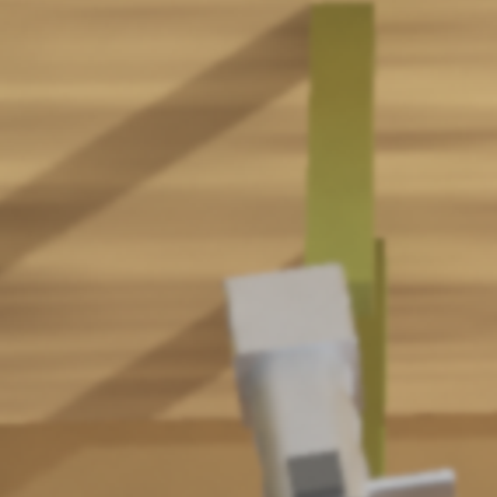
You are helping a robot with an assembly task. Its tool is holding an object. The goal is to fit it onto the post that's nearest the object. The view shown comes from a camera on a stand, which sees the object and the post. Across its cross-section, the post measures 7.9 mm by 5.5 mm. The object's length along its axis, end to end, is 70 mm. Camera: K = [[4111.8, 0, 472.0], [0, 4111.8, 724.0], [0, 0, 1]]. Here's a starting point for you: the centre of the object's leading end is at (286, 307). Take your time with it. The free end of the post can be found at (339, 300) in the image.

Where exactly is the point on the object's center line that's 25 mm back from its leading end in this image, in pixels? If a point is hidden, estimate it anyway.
(310, 454)

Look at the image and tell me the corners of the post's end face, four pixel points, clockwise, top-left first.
(304, 283), (371, 281), (373, 317), (306, 318)

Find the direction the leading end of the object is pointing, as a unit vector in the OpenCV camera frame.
[-0.14, -0.73, 0.67]

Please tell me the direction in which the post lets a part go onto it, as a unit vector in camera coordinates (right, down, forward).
[-0.01, -0.73, 0.68]

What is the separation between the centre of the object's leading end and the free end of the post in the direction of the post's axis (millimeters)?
1 mm

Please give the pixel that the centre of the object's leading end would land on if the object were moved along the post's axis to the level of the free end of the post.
(286, 301)

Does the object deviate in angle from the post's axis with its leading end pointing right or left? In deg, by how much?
left, 7 degrees

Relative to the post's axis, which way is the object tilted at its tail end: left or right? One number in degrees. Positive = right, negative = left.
+7

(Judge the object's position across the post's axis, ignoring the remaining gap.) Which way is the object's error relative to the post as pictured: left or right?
Left

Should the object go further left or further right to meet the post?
right

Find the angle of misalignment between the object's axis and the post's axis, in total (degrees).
7 degrees
